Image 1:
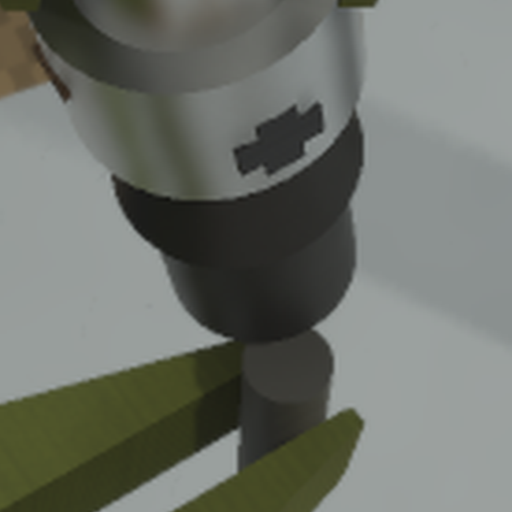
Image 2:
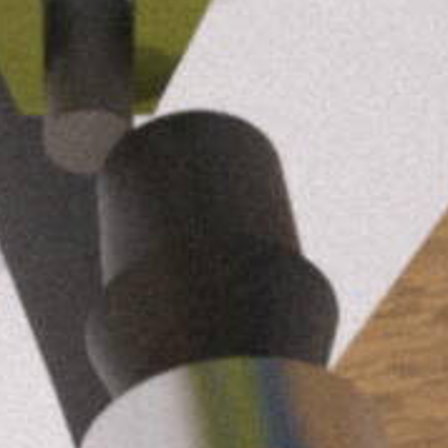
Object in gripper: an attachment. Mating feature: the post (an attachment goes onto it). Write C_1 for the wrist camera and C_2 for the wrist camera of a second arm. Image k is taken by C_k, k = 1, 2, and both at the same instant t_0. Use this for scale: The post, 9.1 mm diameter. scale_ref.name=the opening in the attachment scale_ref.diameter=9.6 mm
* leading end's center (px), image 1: x=262, y=258
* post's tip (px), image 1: x=288, y=361
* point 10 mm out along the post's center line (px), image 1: x=293, y=313
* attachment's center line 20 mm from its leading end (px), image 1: x=237, y=160
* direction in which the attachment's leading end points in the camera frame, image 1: [0.15, 0.37, 0.92]
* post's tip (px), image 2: x=89, y=142
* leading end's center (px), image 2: x=190, y=183
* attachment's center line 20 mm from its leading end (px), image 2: x=211, y=322
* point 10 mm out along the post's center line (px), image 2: x=90, y=218
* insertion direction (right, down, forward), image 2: [-0.01, -0.82, 0.57]
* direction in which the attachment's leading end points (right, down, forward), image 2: [-0.04, -0.72, 0.69]
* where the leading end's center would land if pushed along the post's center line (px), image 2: x=189, y=172
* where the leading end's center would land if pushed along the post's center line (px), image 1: x=262, y=266

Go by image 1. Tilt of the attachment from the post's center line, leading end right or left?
right

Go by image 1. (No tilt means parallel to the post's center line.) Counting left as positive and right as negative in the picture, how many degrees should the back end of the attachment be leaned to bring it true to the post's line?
-8°

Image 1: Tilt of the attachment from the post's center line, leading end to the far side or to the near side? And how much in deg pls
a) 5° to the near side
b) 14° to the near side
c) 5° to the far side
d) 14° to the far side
c

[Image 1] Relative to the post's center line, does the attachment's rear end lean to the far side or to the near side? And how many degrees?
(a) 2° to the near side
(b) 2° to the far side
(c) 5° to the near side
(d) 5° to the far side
c

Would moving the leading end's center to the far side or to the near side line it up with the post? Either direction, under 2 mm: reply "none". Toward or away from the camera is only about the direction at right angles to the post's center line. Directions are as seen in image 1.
near side

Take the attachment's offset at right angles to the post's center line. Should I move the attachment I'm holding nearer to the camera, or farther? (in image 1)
I should move it nearer.
